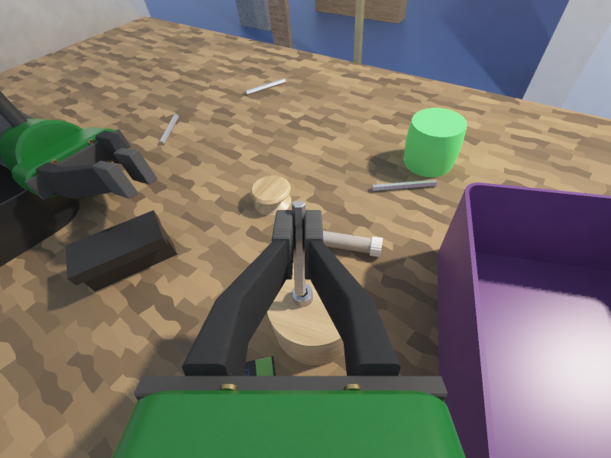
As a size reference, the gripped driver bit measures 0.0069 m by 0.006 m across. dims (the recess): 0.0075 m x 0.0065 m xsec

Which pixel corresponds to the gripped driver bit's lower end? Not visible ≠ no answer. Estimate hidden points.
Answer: x=300, y=292
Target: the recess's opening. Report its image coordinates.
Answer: x=302, y=292
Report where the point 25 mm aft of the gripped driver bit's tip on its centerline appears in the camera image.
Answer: x=299, y=261
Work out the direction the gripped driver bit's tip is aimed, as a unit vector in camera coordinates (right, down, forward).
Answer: [0.00, 0.82, 0.57]
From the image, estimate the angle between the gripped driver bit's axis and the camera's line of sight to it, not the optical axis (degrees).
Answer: 44
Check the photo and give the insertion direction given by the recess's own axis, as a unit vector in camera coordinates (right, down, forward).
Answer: [0.07, 0.63, 0.77]
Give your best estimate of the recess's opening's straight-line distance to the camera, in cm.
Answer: 20.0 cm
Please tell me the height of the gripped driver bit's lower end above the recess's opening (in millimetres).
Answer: 4.2
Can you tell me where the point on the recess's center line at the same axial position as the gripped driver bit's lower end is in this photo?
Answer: x=301, y=288
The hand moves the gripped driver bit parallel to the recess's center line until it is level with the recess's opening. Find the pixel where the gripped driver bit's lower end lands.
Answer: x=300, y=295
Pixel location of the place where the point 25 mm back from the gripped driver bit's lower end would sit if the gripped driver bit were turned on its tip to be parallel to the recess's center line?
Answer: x=296, y=270
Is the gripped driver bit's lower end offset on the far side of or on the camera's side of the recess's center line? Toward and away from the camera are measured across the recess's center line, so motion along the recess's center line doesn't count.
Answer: Camera's side
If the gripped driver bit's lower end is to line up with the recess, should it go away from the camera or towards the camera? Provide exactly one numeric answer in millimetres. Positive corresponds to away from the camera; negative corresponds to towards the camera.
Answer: +2.5
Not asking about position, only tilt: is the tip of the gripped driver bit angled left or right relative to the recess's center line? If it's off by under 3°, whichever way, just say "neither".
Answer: Left
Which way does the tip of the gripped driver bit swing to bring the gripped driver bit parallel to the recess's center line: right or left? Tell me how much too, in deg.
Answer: 7° right
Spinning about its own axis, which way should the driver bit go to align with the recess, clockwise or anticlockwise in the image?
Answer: It should go clockwise.
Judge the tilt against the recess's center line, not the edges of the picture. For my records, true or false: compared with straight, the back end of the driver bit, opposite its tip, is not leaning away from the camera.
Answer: False
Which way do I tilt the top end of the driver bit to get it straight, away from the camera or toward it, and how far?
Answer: Toward the camera, 15 degrees
